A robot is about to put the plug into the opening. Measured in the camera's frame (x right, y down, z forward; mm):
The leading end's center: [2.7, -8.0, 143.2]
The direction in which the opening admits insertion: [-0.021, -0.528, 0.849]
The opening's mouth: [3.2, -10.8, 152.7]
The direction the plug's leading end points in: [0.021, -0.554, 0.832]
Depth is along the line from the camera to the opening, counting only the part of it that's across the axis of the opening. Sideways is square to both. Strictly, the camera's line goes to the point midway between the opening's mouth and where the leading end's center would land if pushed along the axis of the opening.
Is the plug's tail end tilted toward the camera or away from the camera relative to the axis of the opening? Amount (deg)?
away, 2°
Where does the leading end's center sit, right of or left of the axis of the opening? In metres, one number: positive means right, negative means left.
-0.0005
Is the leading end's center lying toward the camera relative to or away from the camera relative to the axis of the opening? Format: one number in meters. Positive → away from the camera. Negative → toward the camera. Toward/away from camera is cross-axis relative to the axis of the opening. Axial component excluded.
-0.0027
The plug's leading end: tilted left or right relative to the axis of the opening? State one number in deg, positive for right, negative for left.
3
